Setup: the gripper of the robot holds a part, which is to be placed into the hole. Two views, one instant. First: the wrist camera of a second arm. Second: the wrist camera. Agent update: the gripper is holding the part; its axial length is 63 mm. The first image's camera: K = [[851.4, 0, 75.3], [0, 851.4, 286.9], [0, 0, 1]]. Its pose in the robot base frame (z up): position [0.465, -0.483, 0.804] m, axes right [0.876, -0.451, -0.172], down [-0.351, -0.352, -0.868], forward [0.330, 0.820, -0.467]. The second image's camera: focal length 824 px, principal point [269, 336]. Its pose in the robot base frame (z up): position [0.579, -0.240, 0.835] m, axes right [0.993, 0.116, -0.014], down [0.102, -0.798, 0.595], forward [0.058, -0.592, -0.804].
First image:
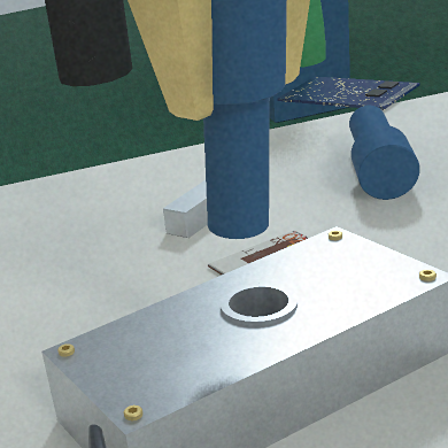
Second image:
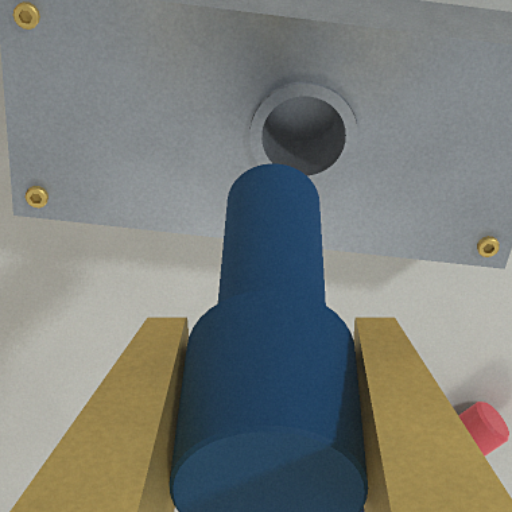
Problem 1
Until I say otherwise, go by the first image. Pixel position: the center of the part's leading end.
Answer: [238, 223]
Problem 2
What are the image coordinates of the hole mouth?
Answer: [258, 301]
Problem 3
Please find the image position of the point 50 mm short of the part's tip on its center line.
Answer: [234, 41]
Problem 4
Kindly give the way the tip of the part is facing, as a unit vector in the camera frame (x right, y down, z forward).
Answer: [0.12, 0.83, 0.54]
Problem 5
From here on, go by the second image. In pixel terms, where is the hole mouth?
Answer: [303, 137]
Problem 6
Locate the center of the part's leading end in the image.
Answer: [273, 204]
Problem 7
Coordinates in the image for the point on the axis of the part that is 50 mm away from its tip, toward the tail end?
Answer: [269, 413]
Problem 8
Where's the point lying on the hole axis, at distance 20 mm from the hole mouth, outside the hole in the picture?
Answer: [305, 181]
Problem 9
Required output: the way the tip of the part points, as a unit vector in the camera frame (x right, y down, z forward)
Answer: [0.01, -0.67, 0.74]
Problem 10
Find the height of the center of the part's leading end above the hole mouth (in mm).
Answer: 27.4 mm
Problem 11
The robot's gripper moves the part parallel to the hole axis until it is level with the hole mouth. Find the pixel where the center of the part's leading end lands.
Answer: [274, 141]
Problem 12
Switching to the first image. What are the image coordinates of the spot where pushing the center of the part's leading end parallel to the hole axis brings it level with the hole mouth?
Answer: [246, 310]
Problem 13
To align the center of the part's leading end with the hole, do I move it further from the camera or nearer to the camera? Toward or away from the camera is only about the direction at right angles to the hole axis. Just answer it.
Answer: further
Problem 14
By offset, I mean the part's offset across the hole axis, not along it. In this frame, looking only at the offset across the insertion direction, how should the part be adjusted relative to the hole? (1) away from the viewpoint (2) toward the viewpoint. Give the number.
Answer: 1
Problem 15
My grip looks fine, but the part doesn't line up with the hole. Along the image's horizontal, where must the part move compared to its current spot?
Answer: To the right of it.
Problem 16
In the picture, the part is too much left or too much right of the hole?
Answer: Too much left
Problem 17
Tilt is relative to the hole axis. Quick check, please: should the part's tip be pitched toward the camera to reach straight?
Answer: Yes
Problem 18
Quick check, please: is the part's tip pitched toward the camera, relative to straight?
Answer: No
